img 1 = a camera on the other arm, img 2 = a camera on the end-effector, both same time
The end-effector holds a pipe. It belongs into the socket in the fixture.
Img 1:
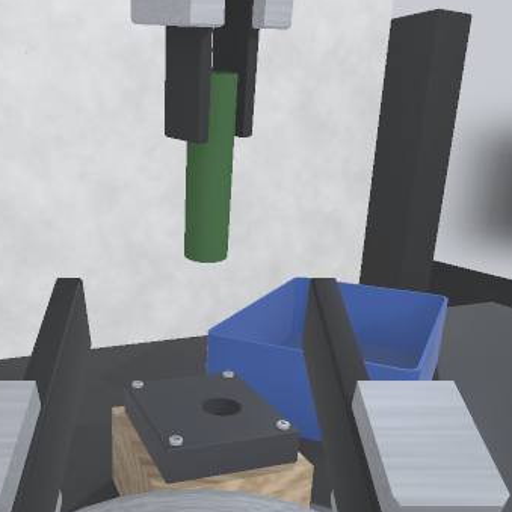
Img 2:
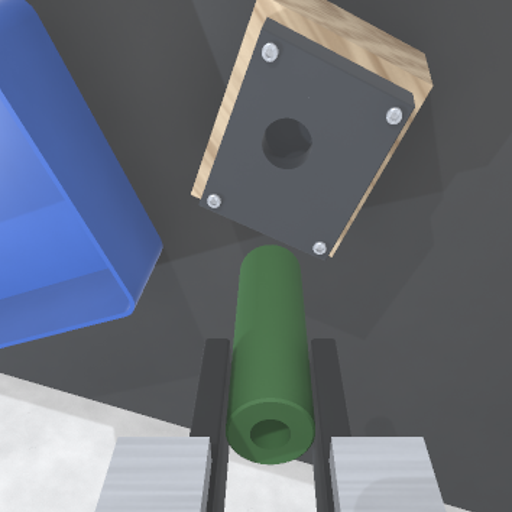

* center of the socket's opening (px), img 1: (221, 406)
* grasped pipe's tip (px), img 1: (205, 255)
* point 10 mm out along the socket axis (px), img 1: (222, 387)
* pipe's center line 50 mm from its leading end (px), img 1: (210, 139)
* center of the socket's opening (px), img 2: (286, 144)
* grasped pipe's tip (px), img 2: (270, 273)
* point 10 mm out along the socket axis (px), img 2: (284, 155)
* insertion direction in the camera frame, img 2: [0.12, -0.70, 0.70]
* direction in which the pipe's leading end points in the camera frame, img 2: [0.00, -0.62, 0.78]
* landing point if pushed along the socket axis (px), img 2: (290, 176)
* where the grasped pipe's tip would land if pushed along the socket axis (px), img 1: (200, 398)
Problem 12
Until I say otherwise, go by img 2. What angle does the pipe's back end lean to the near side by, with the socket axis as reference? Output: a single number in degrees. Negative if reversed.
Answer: 8
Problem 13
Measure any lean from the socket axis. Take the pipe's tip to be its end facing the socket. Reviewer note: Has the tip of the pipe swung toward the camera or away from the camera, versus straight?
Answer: The tip has swung 8° away from the camera.
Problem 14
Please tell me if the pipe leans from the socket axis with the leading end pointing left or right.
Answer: left
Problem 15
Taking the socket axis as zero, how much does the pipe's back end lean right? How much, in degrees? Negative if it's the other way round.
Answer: 5
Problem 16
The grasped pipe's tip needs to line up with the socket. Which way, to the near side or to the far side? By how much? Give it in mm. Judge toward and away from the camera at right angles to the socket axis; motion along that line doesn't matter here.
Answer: near side, 12.2 mm
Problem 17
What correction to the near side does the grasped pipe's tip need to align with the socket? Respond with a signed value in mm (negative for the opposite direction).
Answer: 12.2
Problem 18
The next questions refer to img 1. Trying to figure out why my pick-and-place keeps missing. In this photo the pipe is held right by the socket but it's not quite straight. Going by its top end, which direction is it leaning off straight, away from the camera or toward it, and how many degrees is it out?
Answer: Toward the camera, 9°
